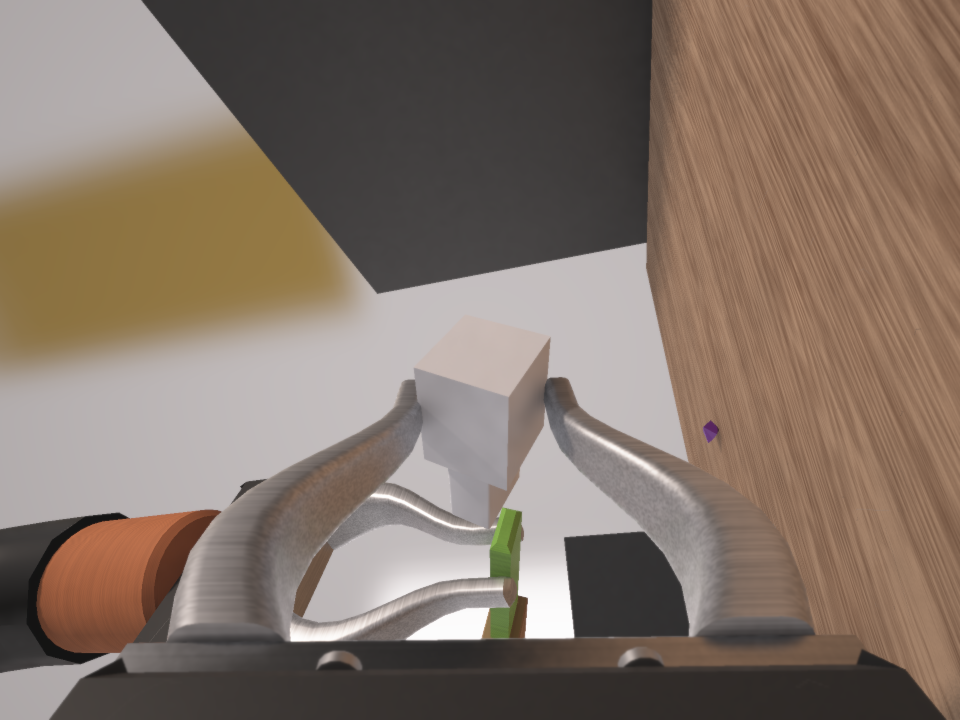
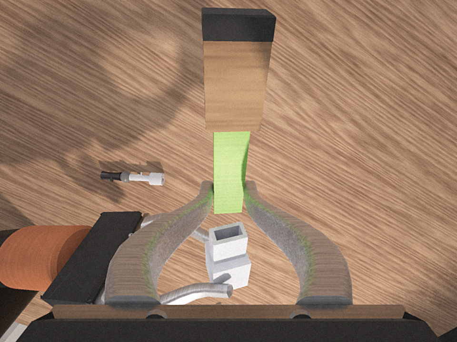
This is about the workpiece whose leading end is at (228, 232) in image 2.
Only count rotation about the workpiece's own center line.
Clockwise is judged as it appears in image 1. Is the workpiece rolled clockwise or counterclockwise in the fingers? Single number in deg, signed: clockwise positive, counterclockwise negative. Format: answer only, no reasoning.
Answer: 27
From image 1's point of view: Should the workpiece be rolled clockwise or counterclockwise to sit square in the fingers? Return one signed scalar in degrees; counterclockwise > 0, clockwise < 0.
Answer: 27
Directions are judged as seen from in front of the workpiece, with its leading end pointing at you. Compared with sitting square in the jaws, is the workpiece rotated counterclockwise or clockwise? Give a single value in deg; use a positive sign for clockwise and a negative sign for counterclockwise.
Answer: -27
